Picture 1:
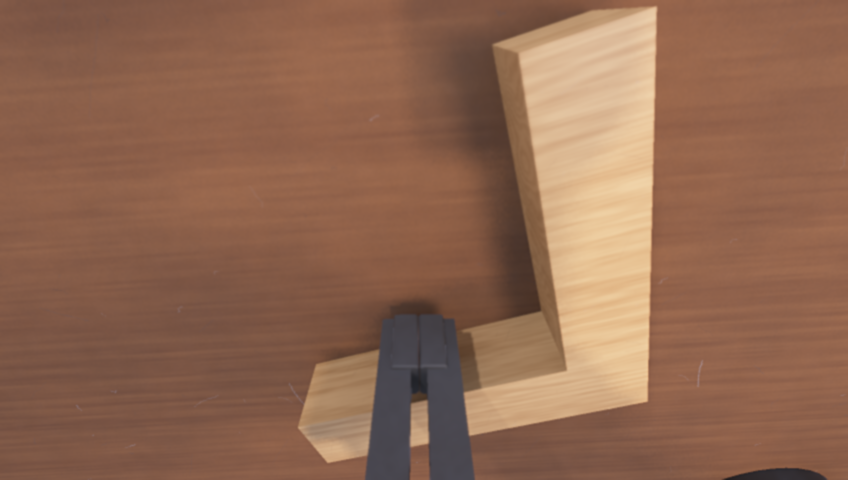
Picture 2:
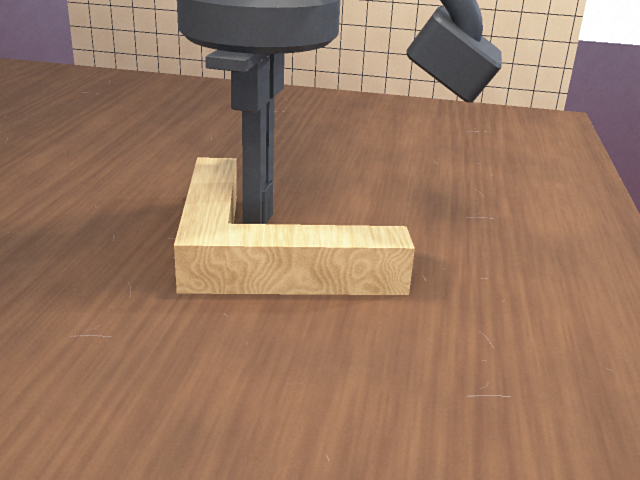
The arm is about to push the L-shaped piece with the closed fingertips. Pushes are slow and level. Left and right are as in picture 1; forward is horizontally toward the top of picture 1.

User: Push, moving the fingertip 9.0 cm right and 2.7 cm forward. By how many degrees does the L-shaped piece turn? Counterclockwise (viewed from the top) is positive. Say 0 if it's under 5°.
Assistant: 0

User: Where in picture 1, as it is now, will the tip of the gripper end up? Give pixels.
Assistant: [699, 262]

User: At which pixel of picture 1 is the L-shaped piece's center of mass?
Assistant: [506, 319]

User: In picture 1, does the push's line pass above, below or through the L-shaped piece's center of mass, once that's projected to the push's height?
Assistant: Through it

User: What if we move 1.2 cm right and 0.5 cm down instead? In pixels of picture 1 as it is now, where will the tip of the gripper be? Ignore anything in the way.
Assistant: [452, 316]

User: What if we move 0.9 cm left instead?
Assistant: [391, 328]
